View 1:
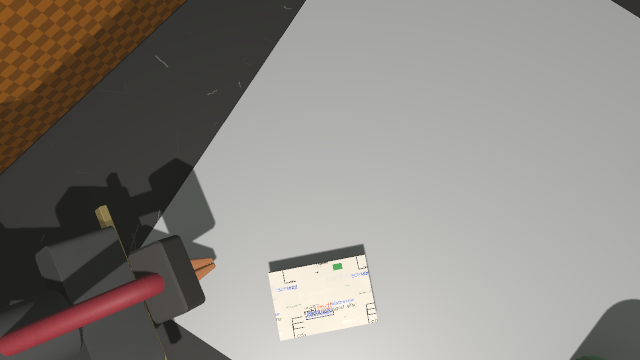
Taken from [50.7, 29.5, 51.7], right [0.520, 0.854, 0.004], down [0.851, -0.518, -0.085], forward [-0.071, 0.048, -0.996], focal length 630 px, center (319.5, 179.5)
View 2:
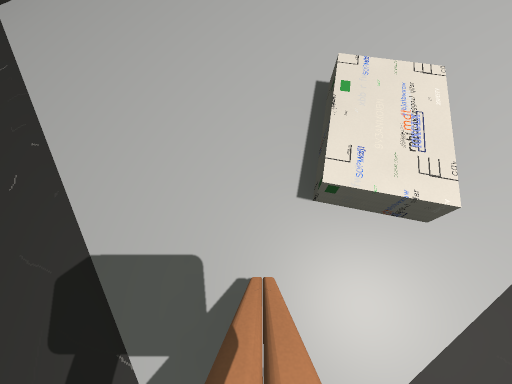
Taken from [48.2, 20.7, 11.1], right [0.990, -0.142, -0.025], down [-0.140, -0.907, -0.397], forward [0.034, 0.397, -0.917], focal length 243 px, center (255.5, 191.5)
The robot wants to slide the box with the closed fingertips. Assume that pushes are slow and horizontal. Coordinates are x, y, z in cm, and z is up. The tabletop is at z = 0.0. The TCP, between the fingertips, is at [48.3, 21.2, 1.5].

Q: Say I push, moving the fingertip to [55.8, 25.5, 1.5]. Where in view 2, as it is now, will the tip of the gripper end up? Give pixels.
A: [413, 157]

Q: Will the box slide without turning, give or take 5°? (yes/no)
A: no

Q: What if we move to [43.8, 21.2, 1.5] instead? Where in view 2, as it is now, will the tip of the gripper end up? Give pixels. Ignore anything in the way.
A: [140, 301]

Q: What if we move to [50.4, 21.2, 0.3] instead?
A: [312, 276]

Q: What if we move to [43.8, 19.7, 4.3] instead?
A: [80, 373]

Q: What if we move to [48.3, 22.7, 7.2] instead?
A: [249, 177]

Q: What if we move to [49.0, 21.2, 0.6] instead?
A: [278, 281]

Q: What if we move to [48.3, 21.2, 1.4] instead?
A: [262, 282]
